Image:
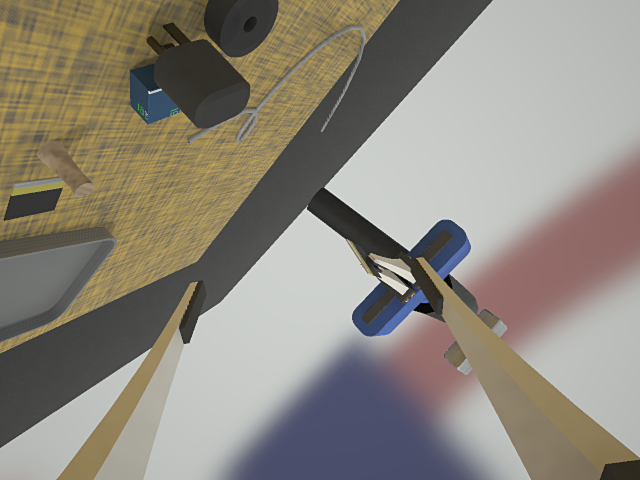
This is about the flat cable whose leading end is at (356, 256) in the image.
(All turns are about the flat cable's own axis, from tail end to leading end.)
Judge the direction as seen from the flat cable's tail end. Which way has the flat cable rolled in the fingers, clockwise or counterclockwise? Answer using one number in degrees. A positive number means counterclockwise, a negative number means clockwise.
11.4
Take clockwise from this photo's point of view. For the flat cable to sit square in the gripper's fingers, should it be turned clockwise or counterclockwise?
counterclockwise
